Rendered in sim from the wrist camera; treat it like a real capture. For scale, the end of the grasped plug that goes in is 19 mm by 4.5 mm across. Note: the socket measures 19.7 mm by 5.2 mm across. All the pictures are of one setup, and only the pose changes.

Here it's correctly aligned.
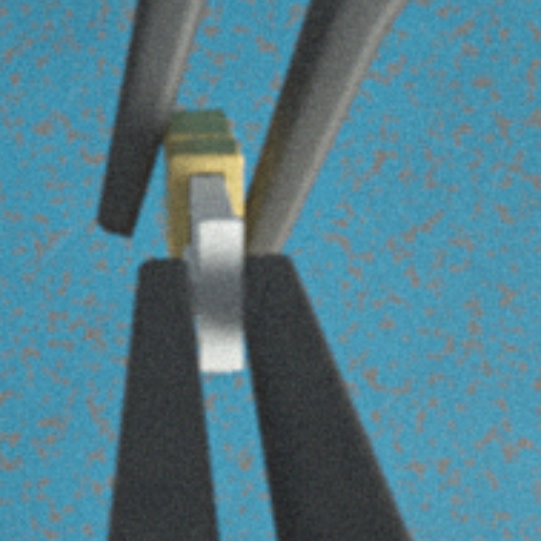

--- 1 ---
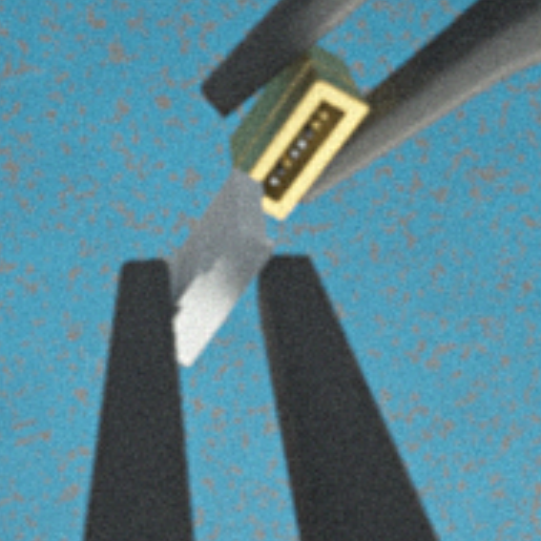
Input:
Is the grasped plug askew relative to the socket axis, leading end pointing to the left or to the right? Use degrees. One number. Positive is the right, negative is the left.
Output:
2

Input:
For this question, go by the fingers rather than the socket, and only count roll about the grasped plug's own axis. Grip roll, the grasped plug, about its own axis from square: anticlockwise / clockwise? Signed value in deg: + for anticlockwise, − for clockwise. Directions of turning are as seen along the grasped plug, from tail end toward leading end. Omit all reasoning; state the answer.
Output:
-30

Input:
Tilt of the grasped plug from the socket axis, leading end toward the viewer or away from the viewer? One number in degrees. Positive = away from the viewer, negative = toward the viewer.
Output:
-1

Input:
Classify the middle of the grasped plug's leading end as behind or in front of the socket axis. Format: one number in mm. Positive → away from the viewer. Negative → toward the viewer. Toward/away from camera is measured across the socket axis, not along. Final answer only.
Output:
-4.5
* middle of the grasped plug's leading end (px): (212,226)
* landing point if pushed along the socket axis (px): (206,144)

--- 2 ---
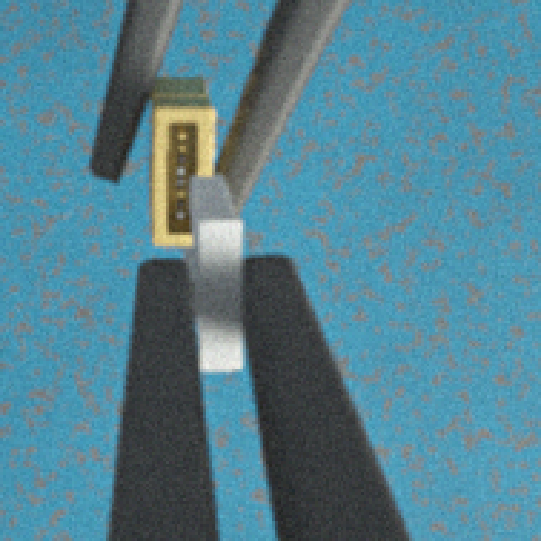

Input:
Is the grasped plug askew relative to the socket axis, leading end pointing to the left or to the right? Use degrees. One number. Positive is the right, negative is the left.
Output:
-1

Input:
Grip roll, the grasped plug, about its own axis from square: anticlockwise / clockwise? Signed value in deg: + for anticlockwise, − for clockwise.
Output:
0

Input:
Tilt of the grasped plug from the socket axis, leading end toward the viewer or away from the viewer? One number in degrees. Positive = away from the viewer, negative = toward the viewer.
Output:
-1

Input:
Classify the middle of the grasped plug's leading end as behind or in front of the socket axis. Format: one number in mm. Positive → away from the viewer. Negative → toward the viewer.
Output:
0.8
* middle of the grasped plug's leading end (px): (207,237)
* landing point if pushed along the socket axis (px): (196,181)

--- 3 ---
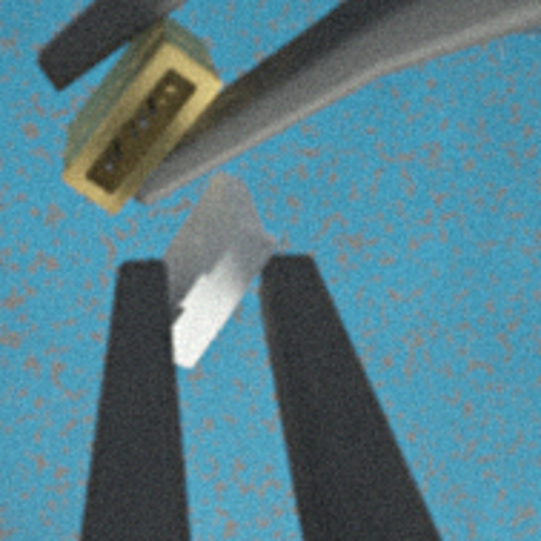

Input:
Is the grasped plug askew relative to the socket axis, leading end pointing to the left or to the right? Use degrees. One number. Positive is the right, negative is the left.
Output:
-1

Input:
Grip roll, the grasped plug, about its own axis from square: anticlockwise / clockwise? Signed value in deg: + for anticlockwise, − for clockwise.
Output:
-31

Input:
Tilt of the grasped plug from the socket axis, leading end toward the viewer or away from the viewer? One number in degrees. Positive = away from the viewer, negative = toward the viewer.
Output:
-4

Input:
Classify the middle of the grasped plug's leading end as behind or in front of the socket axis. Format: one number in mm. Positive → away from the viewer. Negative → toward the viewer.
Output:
15.2
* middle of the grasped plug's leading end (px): (196,229)
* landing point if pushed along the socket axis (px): (195,225)

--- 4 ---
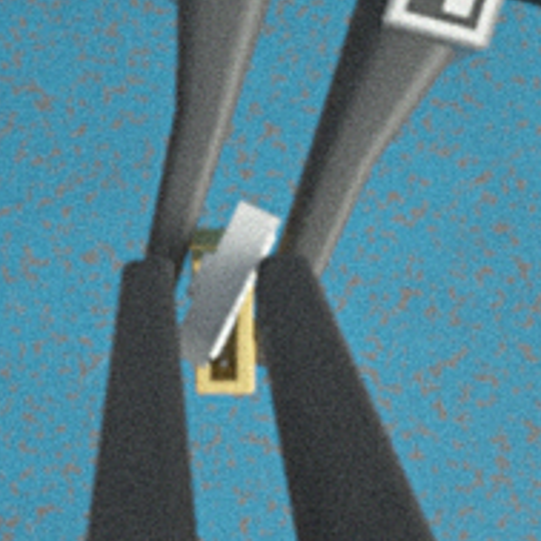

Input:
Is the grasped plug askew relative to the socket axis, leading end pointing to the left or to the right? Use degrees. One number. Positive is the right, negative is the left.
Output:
3

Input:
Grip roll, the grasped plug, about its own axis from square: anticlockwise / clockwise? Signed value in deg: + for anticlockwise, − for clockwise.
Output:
-29

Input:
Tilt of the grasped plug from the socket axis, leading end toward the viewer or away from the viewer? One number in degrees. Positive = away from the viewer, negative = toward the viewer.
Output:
21

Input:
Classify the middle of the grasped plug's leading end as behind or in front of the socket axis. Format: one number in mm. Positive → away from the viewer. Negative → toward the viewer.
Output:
-14.8
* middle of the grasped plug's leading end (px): (229,290)
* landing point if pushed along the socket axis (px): (220,244)
